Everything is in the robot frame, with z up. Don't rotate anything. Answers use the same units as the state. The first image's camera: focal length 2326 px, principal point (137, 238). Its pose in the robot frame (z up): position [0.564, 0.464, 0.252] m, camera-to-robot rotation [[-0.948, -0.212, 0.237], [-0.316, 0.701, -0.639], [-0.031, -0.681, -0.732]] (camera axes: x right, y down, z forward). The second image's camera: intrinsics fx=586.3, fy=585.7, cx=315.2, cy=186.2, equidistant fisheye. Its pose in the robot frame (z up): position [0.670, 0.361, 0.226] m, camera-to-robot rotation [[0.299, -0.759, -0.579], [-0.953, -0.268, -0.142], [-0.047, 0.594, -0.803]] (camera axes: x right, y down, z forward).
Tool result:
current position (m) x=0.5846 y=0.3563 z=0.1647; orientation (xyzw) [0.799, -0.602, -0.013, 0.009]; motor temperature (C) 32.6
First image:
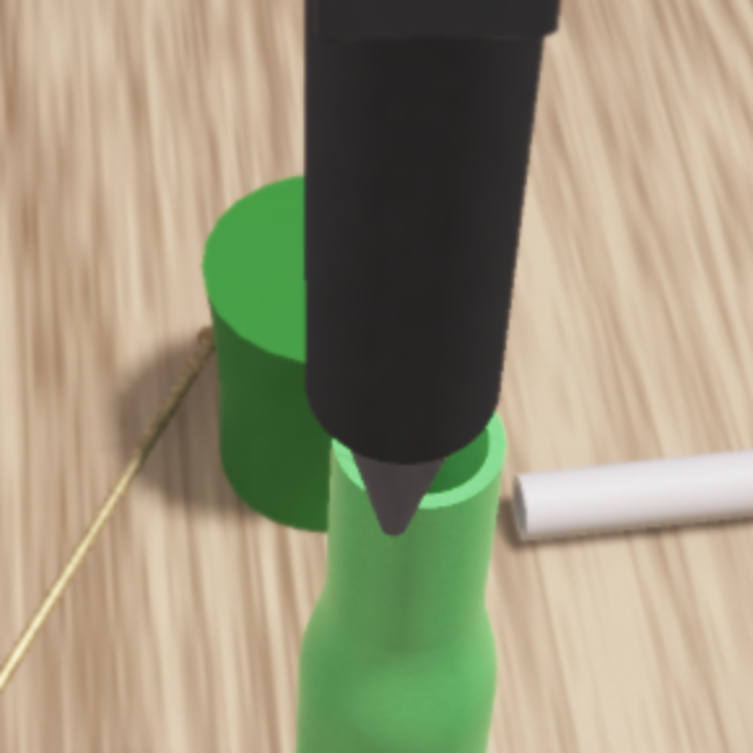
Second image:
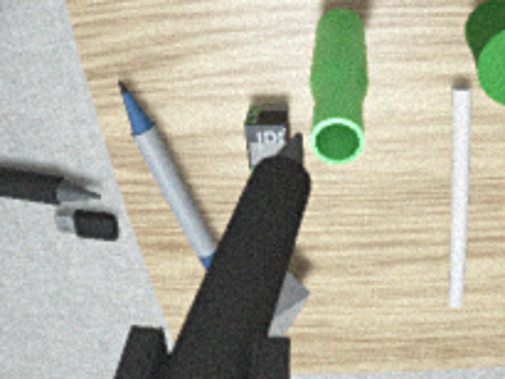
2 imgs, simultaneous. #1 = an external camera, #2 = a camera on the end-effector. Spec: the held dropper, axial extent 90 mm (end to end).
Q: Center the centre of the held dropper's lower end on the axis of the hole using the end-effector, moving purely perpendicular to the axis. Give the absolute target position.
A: x=0.5850 y=0.3452 z=0.1647

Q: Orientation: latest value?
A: [0.799, -0.602, -0.013, 0.009]
